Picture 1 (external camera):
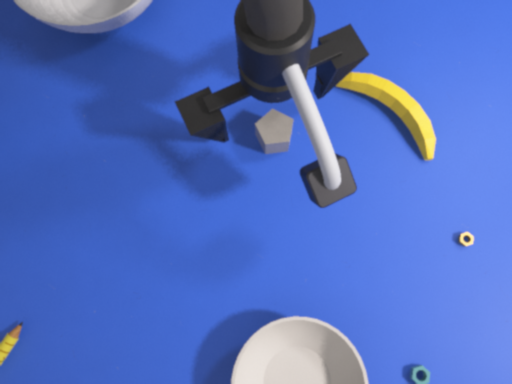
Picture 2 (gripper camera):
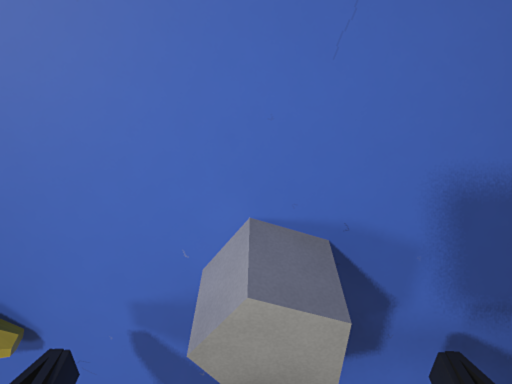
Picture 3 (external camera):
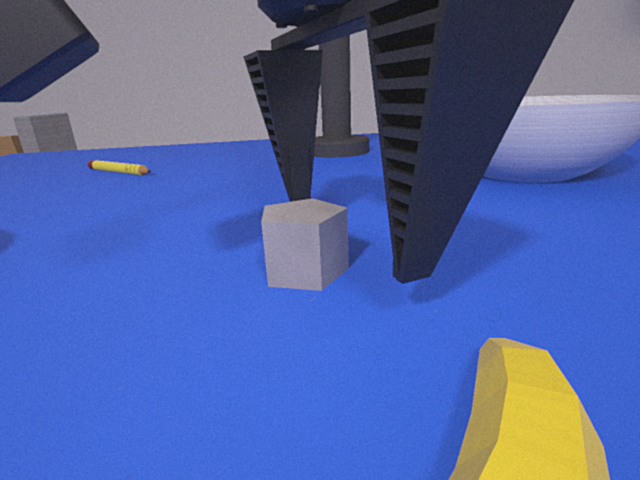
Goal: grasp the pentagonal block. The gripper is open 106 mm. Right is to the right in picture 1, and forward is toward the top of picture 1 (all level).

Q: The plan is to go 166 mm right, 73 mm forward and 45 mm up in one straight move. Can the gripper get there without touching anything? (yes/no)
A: no
